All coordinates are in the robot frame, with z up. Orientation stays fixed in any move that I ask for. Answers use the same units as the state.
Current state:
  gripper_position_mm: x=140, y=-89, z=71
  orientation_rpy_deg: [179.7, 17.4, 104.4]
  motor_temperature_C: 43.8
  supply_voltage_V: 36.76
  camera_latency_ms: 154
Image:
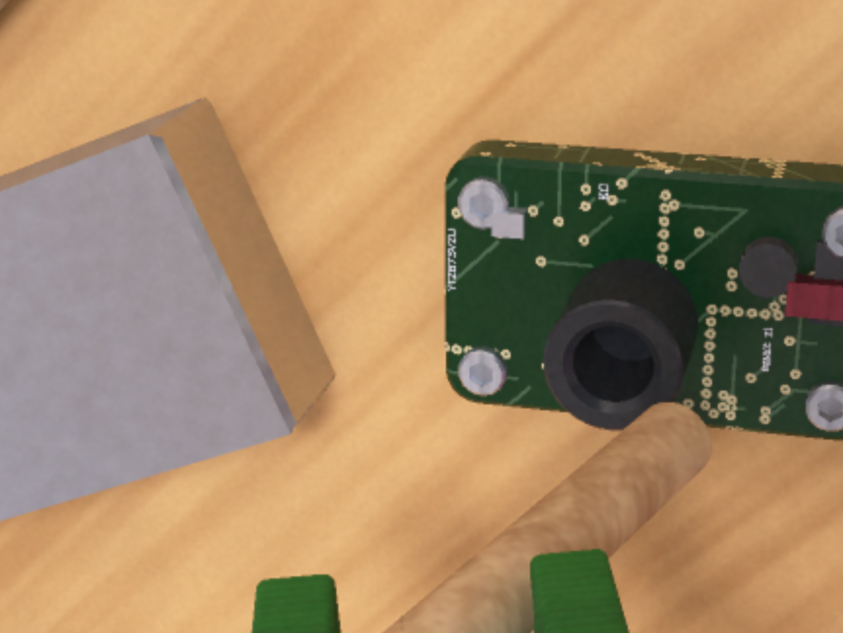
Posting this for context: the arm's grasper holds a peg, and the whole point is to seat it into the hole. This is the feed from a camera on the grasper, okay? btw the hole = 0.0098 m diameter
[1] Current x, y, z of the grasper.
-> x=140, y=-89, z=71

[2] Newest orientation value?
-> [179.7, 17.4, 104.4]
